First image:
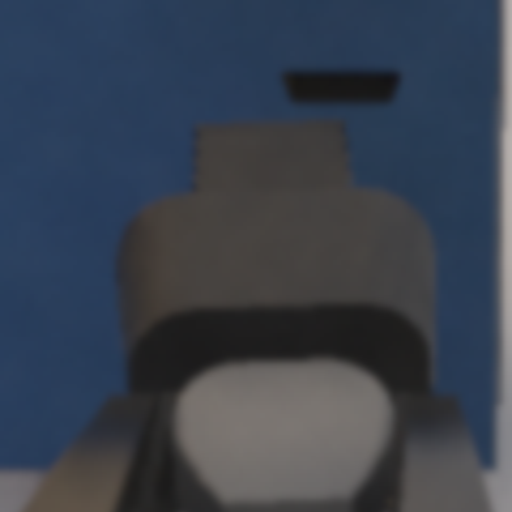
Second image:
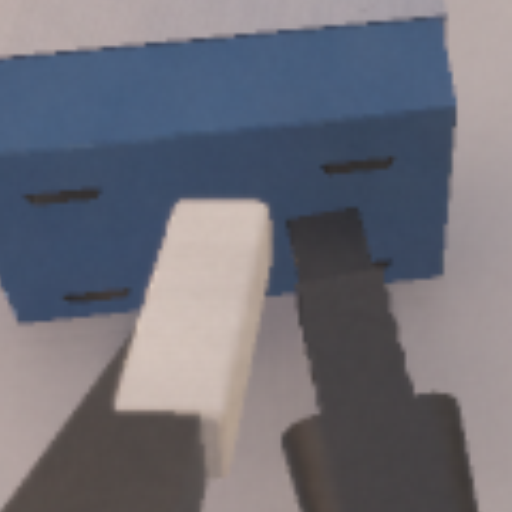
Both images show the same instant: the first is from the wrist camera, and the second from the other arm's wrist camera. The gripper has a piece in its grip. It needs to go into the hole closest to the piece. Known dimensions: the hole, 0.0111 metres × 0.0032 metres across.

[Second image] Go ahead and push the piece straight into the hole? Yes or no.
No. Swing the piece's back end 5° to the left and 3° away from the viewer, pivoting on its leading end. Move the piece 6.2 mm to the right and 1.9 mm toward the viewer. Then guide it straight in.
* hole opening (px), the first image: (341, 88)
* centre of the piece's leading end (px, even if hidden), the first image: (269, 138)
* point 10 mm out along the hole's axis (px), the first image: (336, 128)
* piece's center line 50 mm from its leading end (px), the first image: (280, 353)
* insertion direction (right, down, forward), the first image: [0.00, -0.44, 0.90]
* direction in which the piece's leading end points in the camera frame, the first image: [-0.08, -0.38, 0.92]
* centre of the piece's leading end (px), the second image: (322, 218)
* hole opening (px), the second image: (358, 166)
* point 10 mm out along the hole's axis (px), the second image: (366, 224)
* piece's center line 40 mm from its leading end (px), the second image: (379, 463)
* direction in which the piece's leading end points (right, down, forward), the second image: [-0.23, -0.81, 0.54]
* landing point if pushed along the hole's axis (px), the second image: (317, 178)
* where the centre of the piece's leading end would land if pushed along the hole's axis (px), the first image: (275, 110)
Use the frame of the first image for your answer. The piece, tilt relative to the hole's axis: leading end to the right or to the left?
left
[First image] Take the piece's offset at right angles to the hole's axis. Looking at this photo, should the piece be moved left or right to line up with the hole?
It should be moved right.
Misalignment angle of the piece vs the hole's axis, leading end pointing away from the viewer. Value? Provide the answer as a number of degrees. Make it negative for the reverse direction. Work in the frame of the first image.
4
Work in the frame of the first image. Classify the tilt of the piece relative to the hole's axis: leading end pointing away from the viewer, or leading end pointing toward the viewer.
away
